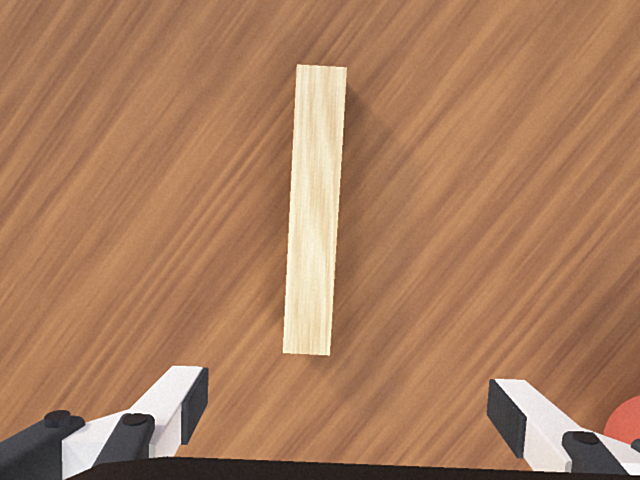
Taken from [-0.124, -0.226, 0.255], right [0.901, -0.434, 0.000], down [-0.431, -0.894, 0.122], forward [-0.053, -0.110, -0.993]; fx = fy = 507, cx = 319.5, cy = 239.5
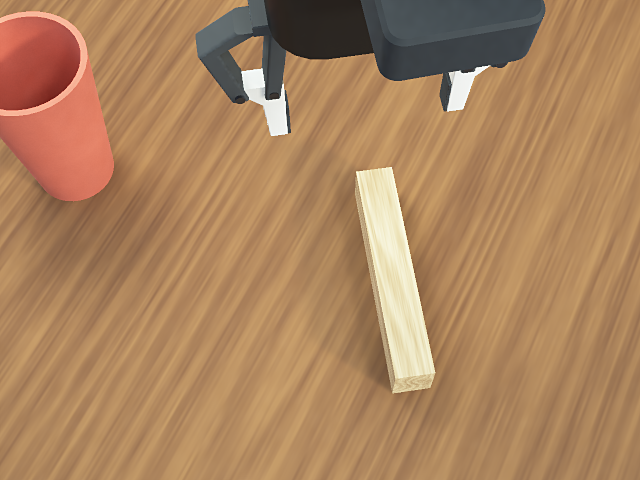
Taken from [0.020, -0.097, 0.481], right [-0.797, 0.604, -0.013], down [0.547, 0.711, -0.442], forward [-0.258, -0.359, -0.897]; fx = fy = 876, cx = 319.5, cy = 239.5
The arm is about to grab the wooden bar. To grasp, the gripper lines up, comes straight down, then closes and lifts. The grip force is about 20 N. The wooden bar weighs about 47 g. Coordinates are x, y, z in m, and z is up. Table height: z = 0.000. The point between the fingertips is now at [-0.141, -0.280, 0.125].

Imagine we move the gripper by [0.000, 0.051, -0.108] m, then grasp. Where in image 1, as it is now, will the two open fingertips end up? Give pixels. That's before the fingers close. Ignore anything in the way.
[208, 197] and [368, 203]

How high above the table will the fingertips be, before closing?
0.017 m

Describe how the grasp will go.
It's held firmly, and lifts cleanly.
